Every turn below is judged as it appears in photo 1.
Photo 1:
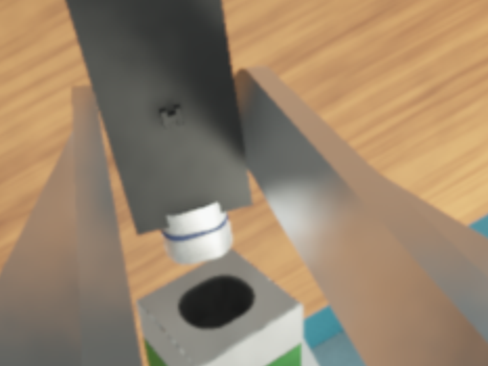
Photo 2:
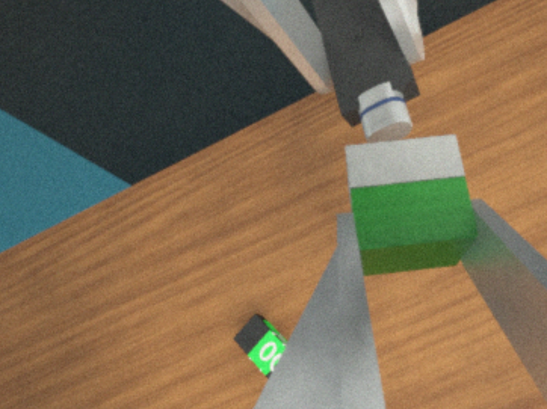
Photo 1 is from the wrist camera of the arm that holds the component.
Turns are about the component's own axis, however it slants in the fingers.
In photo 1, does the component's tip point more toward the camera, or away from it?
away
